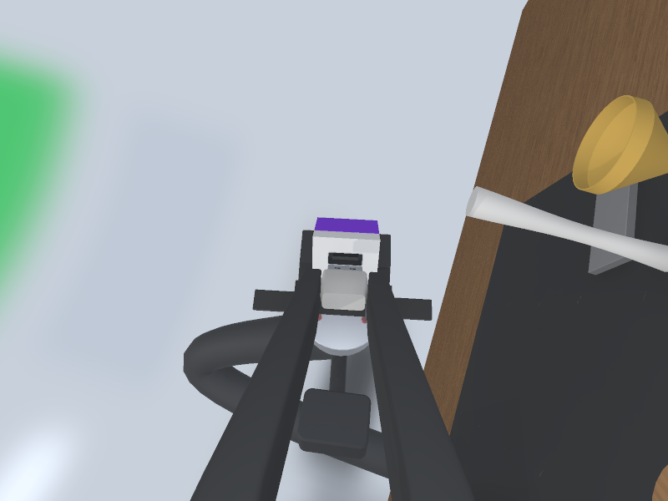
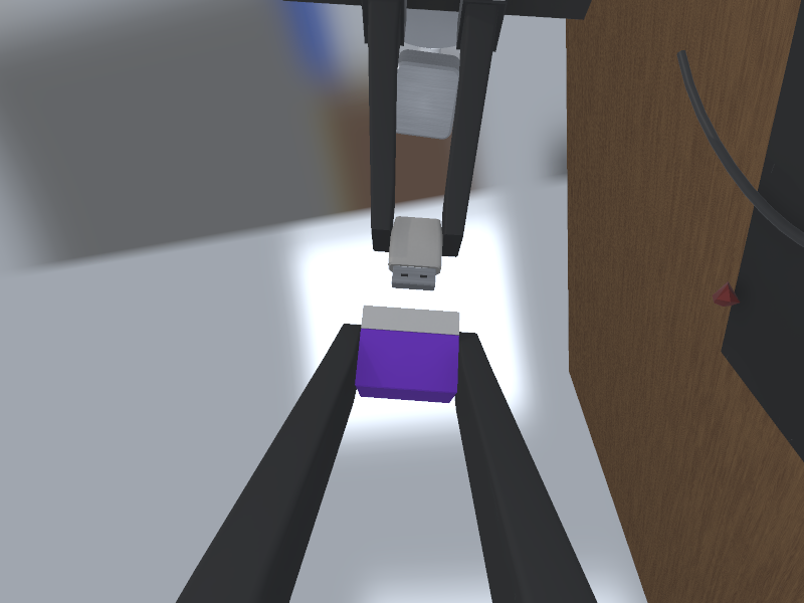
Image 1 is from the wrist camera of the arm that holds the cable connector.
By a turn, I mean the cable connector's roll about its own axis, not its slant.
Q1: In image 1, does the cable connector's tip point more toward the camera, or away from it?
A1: away
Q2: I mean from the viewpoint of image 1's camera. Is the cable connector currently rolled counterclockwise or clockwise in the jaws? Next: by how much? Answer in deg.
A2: 0 degrees
